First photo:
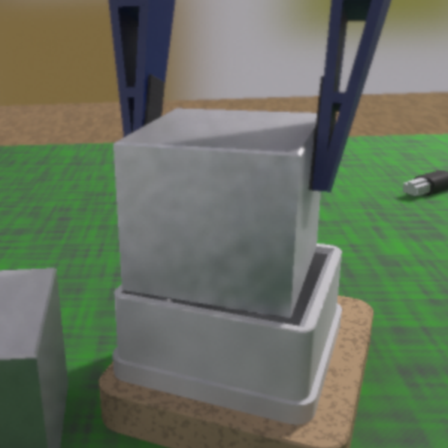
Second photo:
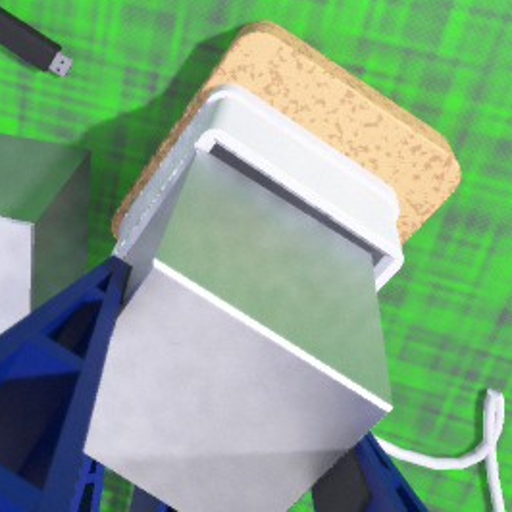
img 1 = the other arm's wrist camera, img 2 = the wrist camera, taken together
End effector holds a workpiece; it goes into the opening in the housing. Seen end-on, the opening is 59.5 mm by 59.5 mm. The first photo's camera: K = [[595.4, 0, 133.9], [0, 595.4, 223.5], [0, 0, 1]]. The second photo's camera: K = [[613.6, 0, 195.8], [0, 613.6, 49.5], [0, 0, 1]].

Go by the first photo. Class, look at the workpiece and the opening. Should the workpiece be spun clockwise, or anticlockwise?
clockwise
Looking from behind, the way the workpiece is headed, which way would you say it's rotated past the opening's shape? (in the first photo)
Counterclockwise.
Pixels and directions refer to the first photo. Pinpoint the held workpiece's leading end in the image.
x=225, y=268
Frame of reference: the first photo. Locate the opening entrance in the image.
x=233, y=269
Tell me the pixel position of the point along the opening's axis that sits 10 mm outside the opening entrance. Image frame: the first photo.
x=234, y=244
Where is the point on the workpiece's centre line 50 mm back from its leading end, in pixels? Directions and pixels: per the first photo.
x=226, y=137
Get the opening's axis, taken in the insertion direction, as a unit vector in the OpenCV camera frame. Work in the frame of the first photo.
[0.04, 0.93, 0.37]
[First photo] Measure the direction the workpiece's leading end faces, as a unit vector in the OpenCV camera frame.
[0.04, 0.93, 0.37]
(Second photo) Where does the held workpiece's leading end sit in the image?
x=233, y=267
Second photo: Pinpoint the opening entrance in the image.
x=243, y=270
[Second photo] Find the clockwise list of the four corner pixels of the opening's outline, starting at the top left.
x=214, y=145, x=385, y=259, x=269, y=381, x=115, y=279
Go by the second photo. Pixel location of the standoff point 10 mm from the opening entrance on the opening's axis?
x=239, y=292
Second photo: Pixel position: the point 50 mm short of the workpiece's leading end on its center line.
x=205, y=404
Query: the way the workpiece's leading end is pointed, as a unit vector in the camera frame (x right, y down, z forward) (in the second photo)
[0.18, -0.30, 0.94]
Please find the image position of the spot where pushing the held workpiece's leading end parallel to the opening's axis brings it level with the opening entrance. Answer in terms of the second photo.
x=233, y=267
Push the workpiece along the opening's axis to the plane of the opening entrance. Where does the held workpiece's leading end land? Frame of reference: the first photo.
x=225, y=269
